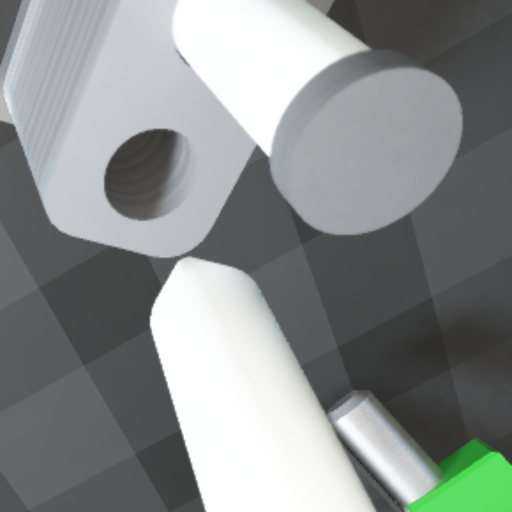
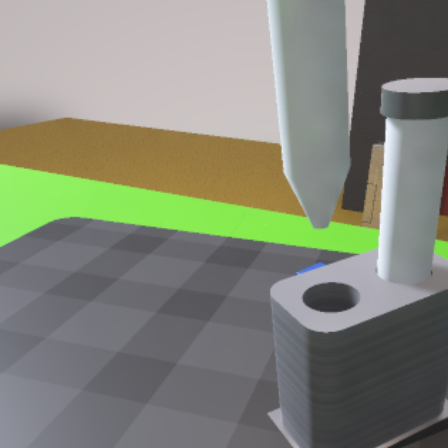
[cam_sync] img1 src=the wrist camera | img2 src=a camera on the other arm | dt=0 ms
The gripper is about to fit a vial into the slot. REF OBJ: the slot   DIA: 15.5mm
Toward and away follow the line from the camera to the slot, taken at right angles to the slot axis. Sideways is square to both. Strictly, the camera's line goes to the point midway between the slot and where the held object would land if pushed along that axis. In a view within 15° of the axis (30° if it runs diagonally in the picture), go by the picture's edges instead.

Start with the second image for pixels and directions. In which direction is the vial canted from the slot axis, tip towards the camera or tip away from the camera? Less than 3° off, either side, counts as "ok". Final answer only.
Towards
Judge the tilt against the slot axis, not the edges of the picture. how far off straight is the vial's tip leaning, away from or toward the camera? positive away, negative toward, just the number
-6°
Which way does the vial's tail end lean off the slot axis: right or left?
Left
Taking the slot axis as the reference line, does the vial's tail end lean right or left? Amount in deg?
Left, 3°
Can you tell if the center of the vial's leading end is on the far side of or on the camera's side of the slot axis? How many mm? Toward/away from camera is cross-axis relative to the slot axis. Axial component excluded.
Camera's side, 3.5 mm
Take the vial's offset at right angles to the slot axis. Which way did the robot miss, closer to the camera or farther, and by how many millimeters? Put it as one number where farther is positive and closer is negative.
-3.5 mm
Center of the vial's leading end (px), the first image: [187, 268]
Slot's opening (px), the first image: [151, 176]
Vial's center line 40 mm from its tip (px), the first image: [257, 440]
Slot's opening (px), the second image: [331, 296]
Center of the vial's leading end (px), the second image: [320, 226]
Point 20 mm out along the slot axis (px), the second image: [331, 226]
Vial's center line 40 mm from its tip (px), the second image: [307, 27]
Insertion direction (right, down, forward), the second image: [0.08, 0.80, 0.59]
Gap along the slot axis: 21.6 mm
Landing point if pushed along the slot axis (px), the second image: [321, 304]
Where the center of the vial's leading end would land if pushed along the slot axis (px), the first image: [149, 201]
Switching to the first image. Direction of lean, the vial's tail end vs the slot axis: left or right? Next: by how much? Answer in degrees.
Left, 3°
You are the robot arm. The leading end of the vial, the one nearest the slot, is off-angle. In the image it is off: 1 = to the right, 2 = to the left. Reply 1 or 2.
1
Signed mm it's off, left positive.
2.1 mm
